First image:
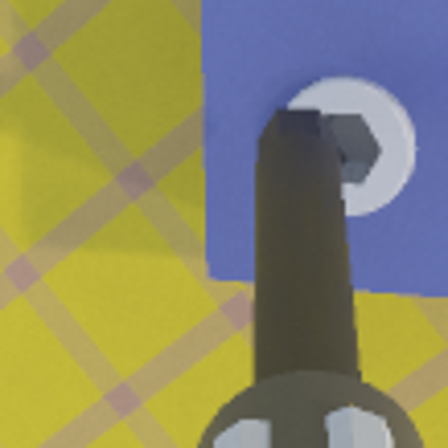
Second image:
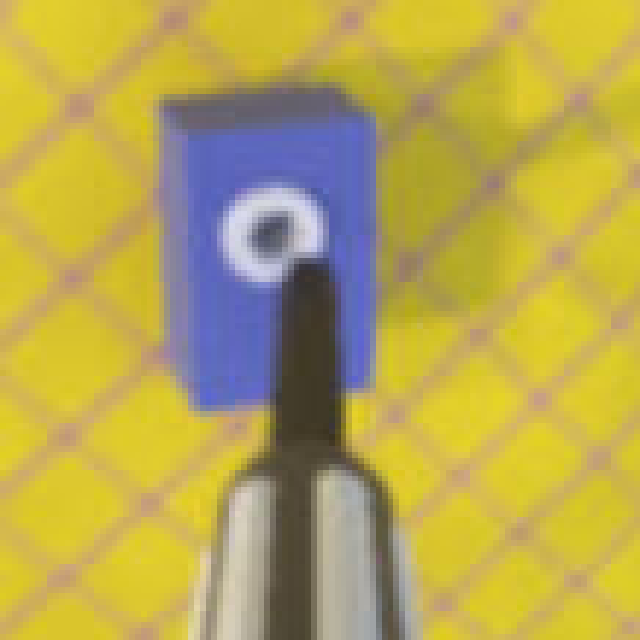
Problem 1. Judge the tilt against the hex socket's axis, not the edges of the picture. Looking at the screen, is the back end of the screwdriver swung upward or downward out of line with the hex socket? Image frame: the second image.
upward

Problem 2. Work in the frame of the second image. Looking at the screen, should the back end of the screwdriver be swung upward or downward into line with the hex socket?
downward

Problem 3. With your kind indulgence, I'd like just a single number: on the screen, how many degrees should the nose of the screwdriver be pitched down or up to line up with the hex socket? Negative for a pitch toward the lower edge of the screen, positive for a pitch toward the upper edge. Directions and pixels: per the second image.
+5°

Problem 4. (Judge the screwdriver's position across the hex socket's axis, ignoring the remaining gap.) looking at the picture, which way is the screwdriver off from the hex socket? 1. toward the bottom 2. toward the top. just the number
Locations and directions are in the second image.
1

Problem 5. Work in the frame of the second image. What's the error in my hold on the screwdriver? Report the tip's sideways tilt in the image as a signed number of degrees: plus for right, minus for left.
18°

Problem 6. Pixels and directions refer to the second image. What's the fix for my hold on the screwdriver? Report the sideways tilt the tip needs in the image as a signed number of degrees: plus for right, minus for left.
-18°

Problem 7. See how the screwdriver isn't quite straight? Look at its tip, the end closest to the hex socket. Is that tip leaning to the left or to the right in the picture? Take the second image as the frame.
Right

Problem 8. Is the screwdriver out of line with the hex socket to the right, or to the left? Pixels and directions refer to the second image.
right
